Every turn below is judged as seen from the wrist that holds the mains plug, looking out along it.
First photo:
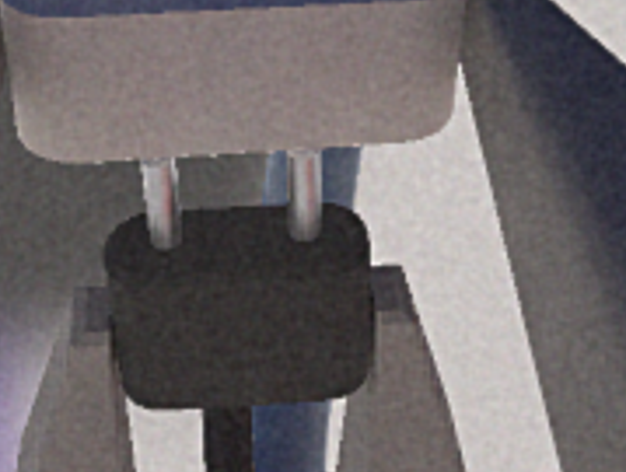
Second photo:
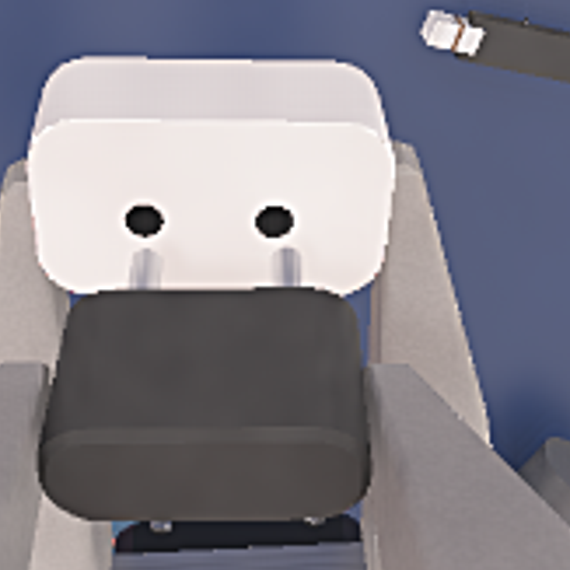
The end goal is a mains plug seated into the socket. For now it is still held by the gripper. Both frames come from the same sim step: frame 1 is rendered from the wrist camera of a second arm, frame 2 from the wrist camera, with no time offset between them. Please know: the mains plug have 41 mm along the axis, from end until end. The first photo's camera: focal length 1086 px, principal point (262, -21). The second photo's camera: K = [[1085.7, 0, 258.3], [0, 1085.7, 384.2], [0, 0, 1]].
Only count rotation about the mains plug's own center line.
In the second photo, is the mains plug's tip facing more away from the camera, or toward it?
away
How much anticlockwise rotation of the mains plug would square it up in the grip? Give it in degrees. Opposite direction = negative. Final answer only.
-3
